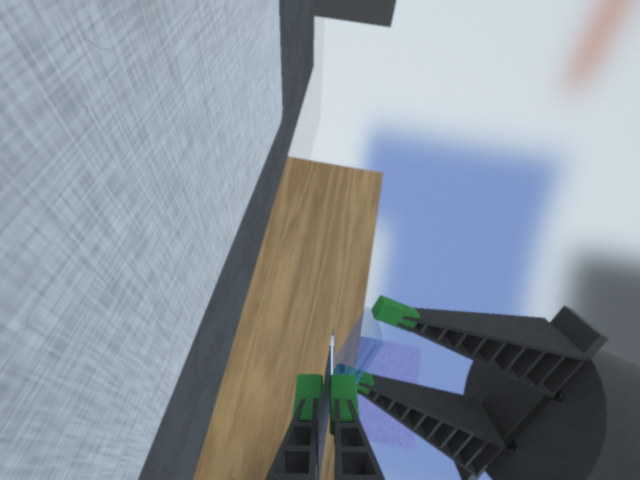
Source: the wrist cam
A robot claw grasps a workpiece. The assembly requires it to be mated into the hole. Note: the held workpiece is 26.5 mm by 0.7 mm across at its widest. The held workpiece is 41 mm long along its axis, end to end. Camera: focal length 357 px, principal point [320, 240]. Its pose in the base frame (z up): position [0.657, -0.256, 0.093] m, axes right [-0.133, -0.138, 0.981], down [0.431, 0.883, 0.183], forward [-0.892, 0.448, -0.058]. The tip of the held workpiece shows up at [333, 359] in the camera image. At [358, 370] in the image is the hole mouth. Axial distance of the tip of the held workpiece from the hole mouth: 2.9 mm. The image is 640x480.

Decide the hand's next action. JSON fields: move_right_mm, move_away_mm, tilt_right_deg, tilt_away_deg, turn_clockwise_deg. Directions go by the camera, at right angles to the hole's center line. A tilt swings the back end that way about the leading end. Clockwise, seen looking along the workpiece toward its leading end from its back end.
{"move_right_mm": 9.7, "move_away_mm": 8.3, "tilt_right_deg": 6, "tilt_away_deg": 2, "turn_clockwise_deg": 26}
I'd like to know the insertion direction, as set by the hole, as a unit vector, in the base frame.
[-0.99, 0.10, -0.09]
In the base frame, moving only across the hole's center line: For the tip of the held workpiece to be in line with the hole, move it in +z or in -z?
+z
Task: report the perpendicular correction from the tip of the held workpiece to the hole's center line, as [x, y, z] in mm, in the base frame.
[-0.4, 6.0, 11.2]
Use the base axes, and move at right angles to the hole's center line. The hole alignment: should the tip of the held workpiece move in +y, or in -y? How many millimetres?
+y, 6.0 mm
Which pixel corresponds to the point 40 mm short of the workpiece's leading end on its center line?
[318, 452]
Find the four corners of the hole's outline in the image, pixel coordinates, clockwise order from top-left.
[374, 345], [376, 346], [344, 395], [342, 394]
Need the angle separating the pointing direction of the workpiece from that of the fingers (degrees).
8°
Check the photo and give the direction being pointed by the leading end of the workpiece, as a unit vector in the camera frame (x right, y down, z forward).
[0.14, -0.32, 0.94]
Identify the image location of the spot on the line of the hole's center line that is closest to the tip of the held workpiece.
[359, 376]
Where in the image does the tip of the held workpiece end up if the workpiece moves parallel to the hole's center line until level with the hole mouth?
[333, 354]
